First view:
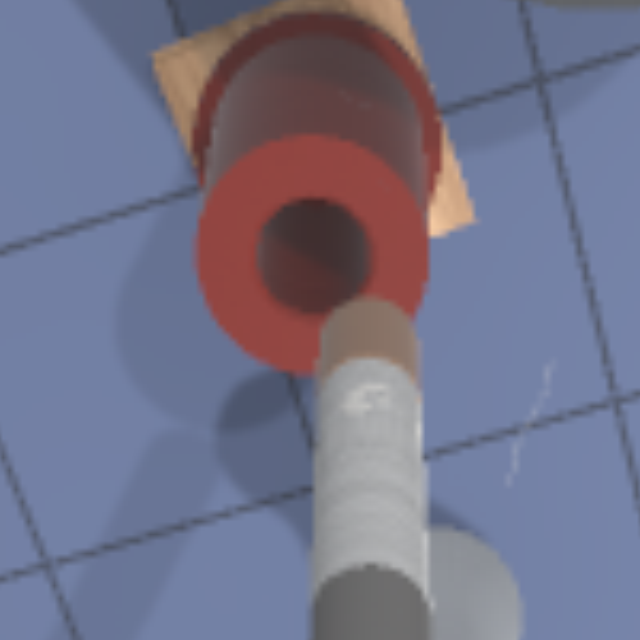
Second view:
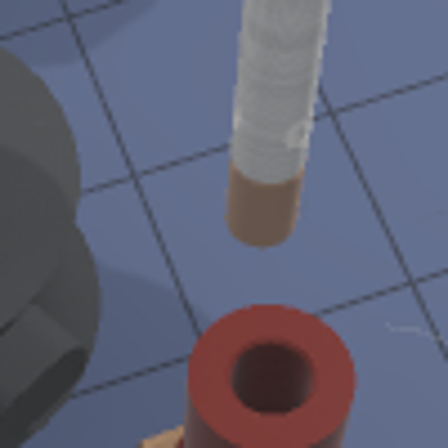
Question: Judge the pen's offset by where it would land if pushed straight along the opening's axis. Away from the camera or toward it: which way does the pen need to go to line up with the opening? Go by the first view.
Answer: away
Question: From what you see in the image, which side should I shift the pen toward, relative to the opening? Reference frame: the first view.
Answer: The left
